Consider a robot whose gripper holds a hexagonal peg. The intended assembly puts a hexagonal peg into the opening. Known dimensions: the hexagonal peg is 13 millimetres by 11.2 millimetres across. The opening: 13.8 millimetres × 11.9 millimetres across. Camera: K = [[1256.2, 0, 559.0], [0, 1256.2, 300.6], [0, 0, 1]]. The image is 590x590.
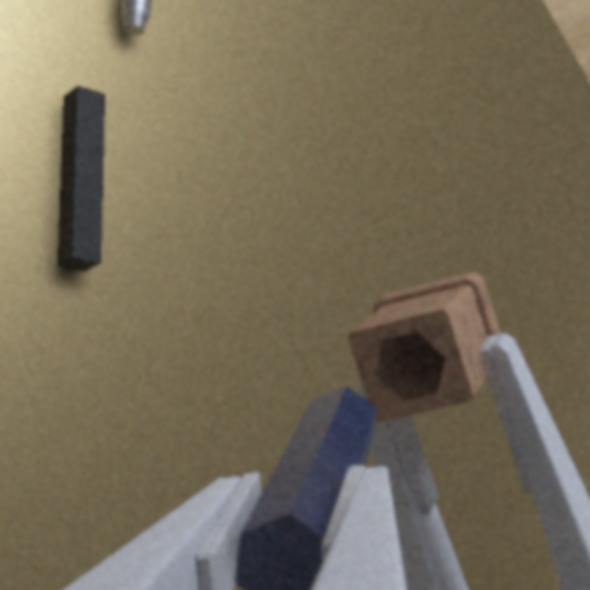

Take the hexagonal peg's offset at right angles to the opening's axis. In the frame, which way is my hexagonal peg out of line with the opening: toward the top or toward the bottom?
bottom

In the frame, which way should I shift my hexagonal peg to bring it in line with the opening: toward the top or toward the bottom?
top

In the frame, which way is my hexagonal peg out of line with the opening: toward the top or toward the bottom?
bottom

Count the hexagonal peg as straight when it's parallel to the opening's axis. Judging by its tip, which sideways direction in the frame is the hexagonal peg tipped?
Left

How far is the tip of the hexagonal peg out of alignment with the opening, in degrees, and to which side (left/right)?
12 degrees, left

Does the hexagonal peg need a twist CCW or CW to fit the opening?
It needs a 5° twist CW.

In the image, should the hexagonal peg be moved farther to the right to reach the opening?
Yes

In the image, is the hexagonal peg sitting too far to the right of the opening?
No

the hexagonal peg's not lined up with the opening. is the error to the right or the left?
to the left

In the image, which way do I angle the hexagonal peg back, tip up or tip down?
Tip up

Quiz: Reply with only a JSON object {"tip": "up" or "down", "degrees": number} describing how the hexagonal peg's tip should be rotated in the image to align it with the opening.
{"tip": "up", "degrees": 3}
